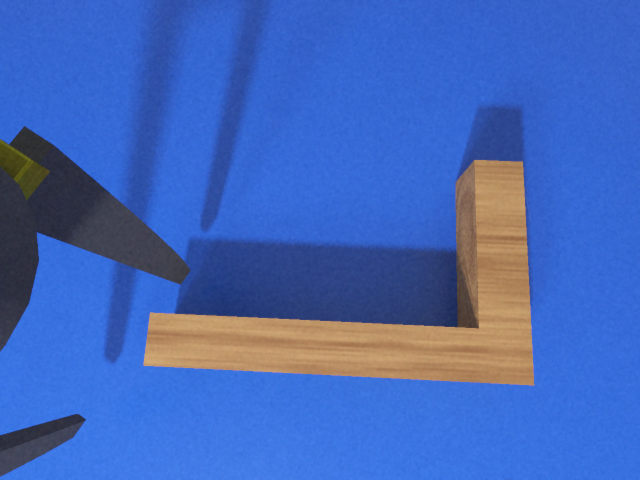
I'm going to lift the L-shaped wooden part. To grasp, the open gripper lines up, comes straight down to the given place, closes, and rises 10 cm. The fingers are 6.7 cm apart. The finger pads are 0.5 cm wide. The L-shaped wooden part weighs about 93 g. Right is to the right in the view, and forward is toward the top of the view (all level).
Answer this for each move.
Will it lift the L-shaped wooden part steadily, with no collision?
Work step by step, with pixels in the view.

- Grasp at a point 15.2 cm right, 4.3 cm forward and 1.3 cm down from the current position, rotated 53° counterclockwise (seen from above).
Open fingertips: [440, 191] and [499, 321]
Their height above the table: 1.0 cm
Way in: a finger hits the L-shaped wooden part at [528, 330].
Answer: No
